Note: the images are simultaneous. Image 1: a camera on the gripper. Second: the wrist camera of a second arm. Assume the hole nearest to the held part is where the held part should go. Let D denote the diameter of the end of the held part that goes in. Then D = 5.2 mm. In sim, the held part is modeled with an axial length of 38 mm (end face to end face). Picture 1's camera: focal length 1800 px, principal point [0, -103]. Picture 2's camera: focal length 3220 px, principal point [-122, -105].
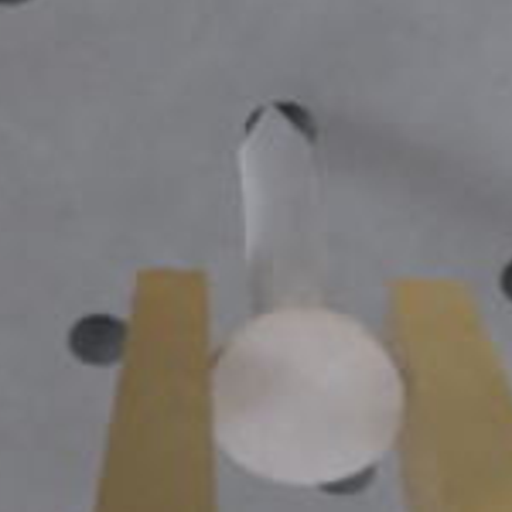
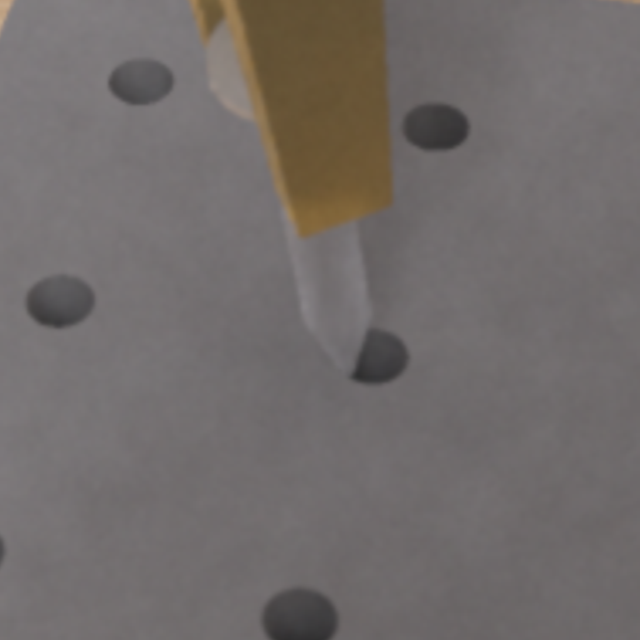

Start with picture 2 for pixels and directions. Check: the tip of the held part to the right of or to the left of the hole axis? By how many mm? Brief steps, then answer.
Tip at [348, 371], hole at [372, 356]
Gap along the axis ≈ 0.2 mm
Pushed straight in, it lands at [348, 373]
Its miss has a component of 24.0 px to the left
Scale that way ≈ 13.01 px/mm
Offset = 24.0 / 13.01 = 1.8 mm
Answer: 1.8 mm left
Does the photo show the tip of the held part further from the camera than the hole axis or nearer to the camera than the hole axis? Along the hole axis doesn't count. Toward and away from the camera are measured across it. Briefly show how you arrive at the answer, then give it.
Picture 2: tip at [348, 371], hole at [372, 356]
Picture 1: tip at [270, 108], hole at [280, 131]
Let g be the gap along the axis, d the offset away from picture 2's camera, and s the offset to the right in picture 2
s ≈ -1.8 mm
In picture 2 it looks -1.2 mm out along the axis: 0.64 g + 0.77 d = -1.2
In picture 1 it looks -0.5 mm across the axis (right is positive): 0.86 d - 0.51 s = -0.5
Solving: g = 0.1 mm, d = -1.6 mm
Answer: nearer
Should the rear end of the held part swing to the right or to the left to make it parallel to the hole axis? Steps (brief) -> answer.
Tip at [348, 371]
10 mm back along its center line: [333, 294]
If it were straight, that would be at [347, 286]
The difference has a component of 13.3 px to the left
At about 13.4 px/mm, that's 13.3 / 13.4 = 1.0 mm
Its rear end leans asin(1.0 / 10) = 6° that way, so its tip points to the right
Answer: right
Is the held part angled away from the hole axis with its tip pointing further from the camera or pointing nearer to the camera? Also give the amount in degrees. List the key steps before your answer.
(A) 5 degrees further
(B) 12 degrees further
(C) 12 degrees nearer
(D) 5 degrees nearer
Tip at [348, 371]
10 mm back along its center line: [333, 294]
If it were straight, that would be at [347, 286]
The difference has a component of 7.6 px nearer to the camera
At about 10.07 px/mm, that's 7.6 / 10.07 = 0.8 mm
Its rear end leans asin(0.8 / 10) = 5° that way, so its tip points further from the camera
Answer: A
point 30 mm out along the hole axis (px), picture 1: [322, 399]
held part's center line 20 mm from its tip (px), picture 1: [285, 241]
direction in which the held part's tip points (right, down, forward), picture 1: [0.09, -0.34, 0.94]
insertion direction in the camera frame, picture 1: [0.05, -0.45, 0.89]
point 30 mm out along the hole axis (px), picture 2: [369, 84]
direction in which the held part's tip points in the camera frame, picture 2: [0.21, 0.69, 0.70]
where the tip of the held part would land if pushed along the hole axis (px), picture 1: [270, 106]
